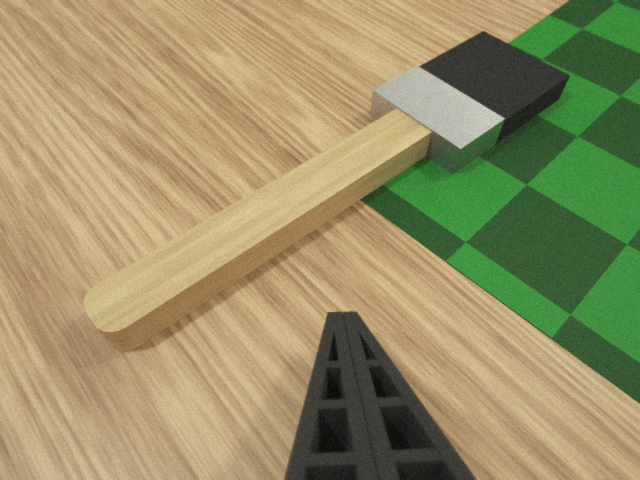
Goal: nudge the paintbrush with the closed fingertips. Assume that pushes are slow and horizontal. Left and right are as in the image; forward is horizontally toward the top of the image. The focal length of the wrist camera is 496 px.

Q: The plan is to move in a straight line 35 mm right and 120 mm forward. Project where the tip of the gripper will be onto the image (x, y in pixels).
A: (416, 75)

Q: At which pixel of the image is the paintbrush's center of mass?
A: (396, 140)

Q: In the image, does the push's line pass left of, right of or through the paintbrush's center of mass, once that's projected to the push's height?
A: Through it

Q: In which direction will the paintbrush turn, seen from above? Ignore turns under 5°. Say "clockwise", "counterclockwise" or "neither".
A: neither

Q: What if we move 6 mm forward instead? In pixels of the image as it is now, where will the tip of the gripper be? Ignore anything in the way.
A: (341, 312)

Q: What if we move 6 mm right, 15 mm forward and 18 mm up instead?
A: (364, 251)
